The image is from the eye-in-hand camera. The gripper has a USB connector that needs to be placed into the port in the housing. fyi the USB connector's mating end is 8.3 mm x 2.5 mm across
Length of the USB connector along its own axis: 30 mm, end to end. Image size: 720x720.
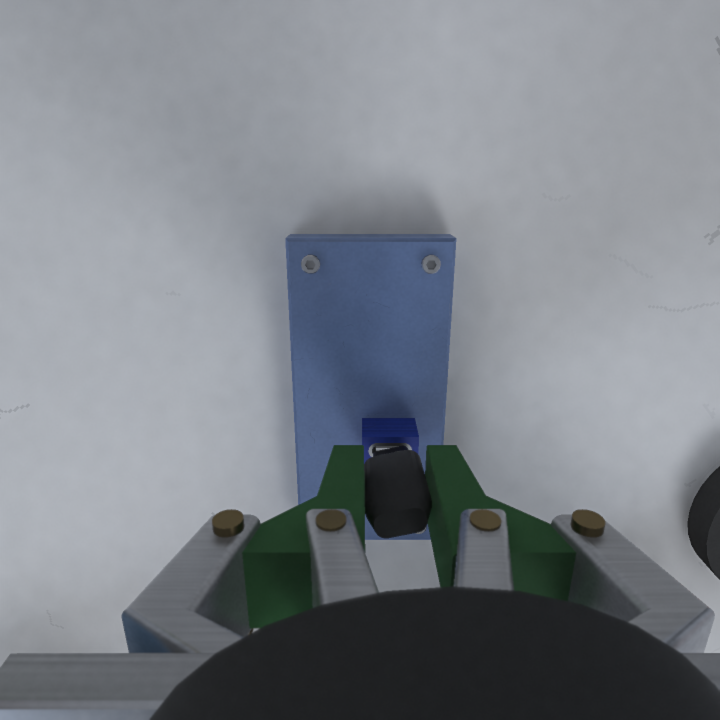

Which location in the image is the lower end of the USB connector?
(390, 452)

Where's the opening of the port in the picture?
(390, 450)

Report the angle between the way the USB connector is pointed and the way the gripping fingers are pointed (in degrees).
7

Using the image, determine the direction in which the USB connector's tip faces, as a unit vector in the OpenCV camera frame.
[0.00, -0.23, 0.97]

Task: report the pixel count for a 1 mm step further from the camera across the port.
3.8

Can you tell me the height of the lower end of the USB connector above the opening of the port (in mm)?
0.9

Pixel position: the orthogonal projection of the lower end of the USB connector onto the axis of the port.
(390, 452)

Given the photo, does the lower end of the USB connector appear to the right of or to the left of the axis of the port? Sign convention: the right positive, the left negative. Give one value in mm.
0.0

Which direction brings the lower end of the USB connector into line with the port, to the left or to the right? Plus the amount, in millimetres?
0.0 mm

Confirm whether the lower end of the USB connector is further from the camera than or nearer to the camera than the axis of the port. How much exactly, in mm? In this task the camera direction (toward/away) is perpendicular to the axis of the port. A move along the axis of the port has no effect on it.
0.0 mm

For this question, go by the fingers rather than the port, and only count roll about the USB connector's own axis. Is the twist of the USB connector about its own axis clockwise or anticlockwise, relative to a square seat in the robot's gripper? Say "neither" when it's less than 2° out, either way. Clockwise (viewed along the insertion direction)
anticlockwise

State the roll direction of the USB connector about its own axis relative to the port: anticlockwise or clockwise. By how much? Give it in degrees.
12° anticlockwise

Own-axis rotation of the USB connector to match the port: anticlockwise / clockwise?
clockwise

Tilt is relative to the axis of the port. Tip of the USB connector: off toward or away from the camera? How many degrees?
Away, 7°

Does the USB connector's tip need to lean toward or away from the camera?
It needs to lean toward the camera.
